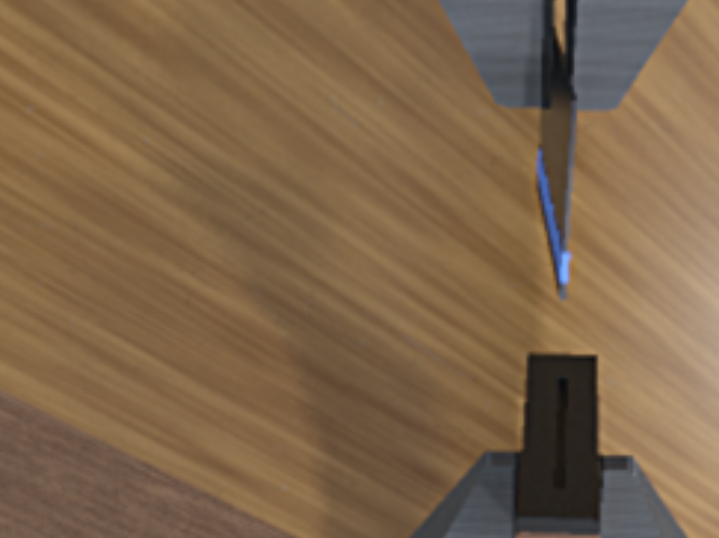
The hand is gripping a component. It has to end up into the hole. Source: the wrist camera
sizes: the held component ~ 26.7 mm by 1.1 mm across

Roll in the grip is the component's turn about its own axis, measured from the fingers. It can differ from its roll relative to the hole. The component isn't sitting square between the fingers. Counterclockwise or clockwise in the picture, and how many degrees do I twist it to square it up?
Clockwise, 10°
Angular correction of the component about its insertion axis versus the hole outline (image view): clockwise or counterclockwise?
clockwise
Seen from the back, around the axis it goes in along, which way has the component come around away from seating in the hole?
Counterclockwise
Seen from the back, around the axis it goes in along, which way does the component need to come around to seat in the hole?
Clockwise
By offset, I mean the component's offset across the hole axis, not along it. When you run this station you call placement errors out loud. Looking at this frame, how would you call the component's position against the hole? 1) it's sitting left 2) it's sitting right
1
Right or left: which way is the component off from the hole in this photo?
It's off to the left.
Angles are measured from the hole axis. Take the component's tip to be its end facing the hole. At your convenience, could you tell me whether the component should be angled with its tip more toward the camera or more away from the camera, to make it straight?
Toward
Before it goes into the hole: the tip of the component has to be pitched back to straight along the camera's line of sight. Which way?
Toward the lens
